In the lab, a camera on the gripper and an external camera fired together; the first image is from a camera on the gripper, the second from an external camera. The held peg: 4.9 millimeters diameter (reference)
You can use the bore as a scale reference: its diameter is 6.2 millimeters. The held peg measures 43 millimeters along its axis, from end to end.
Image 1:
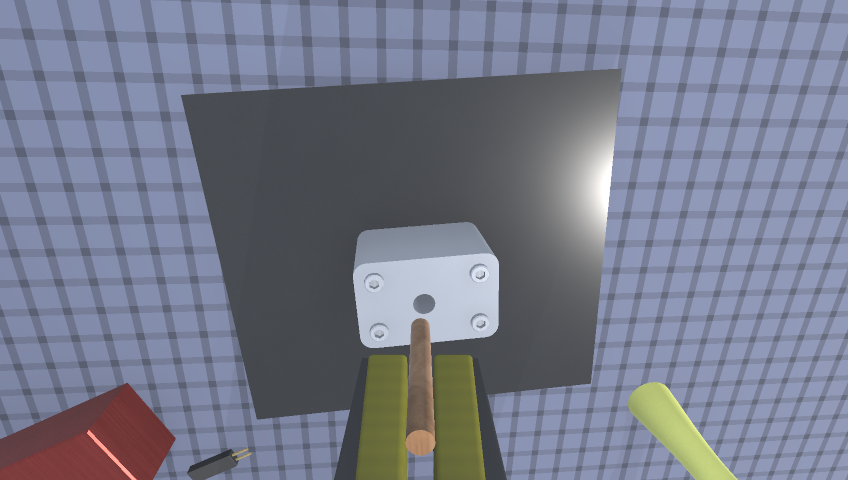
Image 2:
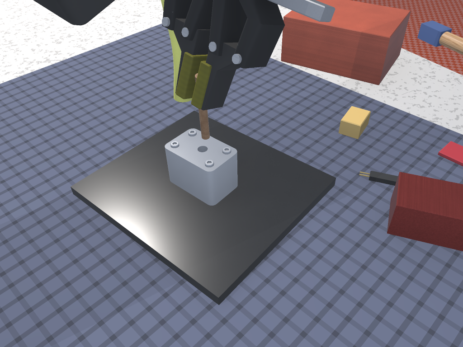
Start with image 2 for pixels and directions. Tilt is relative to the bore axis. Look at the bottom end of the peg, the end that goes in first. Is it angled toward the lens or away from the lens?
away

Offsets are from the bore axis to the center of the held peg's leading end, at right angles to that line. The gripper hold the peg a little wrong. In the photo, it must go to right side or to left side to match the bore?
Left side

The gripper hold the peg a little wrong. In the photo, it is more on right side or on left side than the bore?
Right side

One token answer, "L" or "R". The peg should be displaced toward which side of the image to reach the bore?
L
